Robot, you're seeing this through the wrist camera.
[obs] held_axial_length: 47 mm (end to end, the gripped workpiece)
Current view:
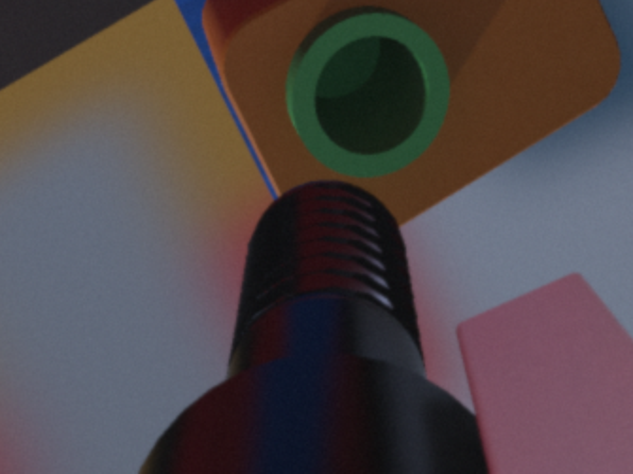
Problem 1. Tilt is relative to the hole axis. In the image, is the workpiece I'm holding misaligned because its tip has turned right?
Yes

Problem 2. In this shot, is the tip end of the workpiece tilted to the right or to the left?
It's tilted to the right.

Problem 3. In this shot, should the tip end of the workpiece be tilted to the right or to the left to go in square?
It should be tilted to the left.

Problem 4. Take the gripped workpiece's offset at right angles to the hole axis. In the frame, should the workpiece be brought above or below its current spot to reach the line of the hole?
Above

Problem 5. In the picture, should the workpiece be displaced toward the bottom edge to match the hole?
No

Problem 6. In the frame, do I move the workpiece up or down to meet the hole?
up

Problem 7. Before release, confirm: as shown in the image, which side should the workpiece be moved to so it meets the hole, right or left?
Right

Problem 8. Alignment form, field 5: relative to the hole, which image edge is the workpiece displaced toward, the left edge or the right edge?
Left edge
